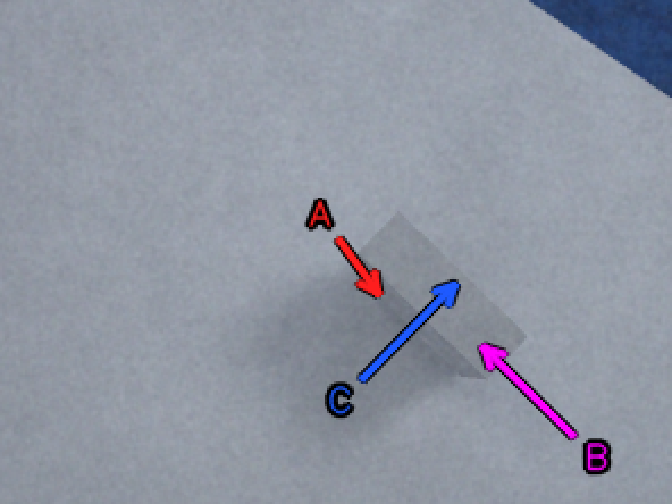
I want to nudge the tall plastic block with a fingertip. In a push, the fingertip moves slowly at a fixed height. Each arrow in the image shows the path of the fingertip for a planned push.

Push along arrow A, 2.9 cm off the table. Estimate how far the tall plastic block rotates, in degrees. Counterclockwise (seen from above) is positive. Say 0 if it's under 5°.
17
